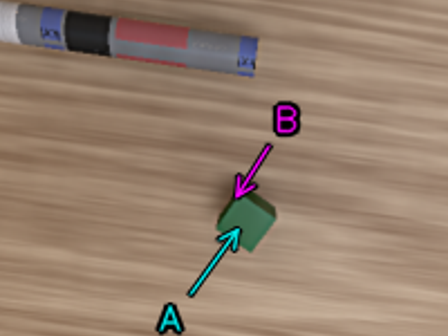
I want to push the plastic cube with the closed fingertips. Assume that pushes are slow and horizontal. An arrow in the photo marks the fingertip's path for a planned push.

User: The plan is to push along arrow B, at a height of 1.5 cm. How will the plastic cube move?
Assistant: It slides, and turns counterclockwise by about 40° (seen from above).

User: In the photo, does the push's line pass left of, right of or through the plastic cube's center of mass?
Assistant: Left of it

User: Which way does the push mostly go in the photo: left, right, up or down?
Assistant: down

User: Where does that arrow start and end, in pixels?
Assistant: From (268, 146) to (237, 196)
